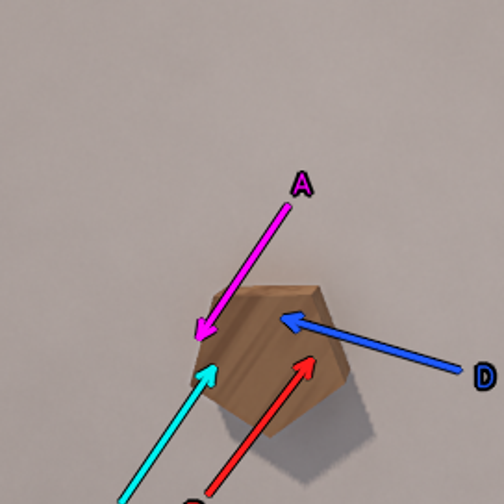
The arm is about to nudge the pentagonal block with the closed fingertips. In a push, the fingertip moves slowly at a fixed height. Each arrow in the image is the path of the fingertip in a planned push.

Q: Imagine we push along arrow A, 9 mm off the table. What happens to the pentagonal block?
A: It slides, and turns counterclockwise by about 35° (seen from above).

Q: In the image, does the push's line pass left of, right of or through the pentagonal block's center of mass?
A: Left of it

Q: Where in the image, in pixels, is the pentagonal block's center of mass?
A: (271, 353)

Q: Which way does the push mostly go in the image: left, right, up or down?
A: down

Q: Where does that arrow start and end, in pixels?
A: From (287, 206) to (199, 337)
